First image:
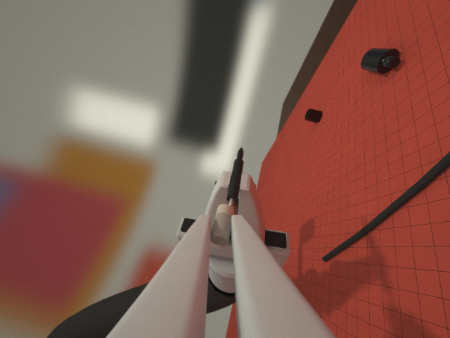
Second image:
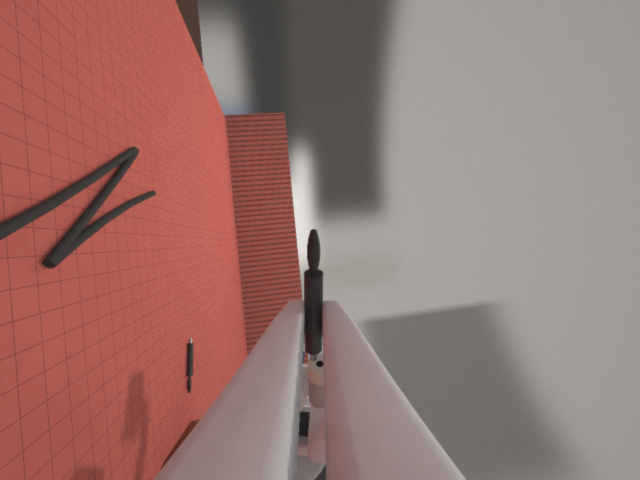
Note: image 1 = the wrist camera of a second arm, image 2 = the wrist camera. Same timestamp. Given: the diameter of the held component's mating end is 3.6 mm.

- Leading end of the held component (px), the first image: (230, 206)
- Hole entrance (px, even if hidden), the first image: (226, 209)
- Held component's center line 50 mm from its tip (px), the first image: (239, 160)
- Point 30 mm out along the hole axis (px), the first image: (232, 179)
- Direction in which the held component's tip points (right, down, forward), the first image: [-0.18, 0.67, -0.72]
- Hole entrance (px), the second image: (319, 363)
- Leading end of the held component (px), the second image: (313, 358)
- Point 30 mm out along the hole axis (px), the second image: (319, 313)
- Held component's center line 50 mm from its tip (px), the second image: (313, 269)
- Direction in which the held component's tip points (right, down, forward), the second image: [0.00, 0.93, 0.36]
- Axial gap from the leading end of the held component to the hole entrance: 2 mm
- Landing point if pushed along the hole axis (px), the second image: (313, 361)
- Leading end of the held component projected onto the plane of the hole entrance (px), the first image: (230, 209)

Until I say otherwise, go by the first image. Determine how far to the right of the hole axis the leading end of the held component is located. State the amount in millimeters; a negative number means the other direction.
3

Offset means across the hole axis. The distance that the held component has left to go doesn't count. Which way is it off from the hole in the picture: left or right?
Right

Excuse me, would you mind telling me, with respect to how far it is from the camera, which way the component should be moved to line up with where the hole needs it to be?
Farther from the camera

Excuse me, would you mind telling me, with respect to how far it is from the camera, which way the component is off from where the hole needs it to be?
Too near the camera

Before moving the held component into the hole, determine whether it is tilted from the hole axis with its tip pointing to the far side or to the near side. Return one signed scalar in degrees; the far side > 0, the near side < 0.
0.4

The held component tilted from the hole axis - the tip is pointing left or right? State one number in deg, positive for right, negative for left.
1.2

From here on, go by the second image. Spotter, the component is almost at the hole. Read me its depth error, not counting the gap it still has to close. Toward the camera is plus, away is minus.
-1 mm

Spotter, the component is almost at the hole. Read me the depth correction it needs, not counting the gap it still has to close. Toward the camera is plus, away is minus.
+1 mm
